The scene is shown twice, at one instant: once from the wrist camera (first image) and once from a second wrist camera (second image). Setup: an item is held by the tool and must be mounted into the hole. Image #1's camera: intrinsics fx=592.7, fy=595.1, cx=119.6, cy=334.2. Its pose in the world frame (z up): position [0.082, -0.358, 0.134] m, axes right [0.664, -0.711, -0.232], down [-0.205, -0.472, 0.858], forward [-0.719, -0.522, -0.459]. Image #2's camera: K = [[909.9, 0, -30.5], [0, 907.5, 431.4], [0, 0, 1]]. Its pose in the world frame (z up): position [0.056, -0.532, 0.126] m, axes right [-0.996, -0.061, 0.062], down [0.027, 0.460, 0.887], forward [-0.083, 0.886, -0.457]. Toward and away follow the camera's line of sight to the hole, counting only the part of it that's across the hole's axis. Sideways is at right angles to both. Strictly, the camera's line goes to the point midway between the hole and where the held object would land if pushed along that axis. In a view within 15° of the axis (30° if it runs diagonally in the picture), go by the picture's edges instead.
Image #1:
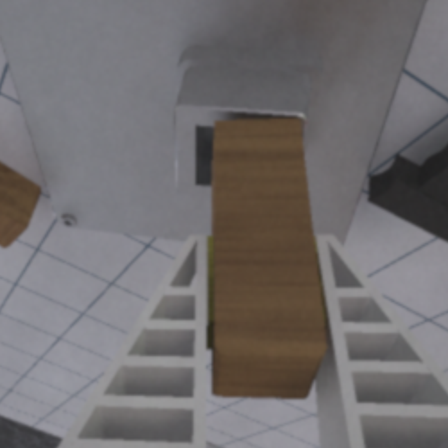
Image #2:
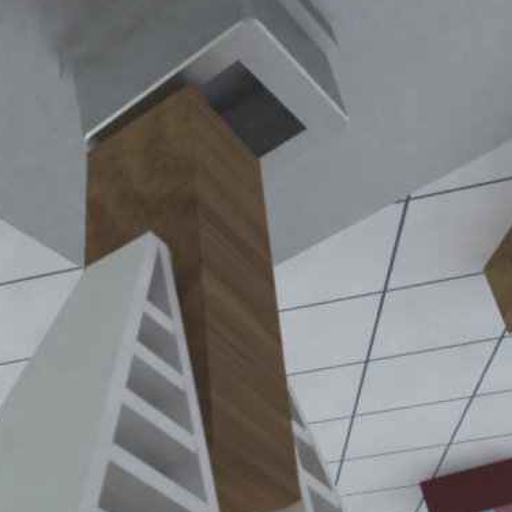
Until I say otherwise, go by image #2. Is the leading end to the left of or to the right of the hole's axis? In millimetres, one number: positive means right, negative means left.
-7
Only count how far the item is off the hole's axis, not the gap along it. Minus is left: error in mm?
-7 mm
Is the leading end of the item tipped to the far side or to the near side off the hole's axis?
Far side
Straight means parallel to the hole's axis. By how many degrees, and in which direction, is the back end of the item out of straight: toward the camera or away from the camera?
7°, toward the camera
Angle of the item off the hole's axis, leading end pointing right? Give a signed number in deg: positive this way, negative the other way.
6
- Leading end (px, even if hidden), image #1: (253, 149)
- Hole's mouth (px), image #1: (235, 160)
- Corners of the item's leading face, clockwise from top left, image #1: (219, 121), (294, 119), (284, 175), (216, 176)
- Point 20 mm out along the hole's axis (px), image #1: (223, 224)
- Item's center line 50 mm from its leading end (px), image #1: (262, 332)
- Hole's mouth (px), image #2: (216, 134)
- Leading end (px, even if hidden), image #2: (172, 151)
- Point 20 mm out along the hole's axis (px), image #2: (242, 238)
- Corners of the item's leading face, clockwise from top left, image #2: (96, 148), (187, 87), (249, 155), (160, 207)
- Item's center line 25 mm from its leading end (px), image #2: (178, 276)
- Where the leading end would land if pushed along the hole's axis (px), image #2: (170, 142)
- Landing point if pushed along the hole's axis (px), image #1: (254, 143)
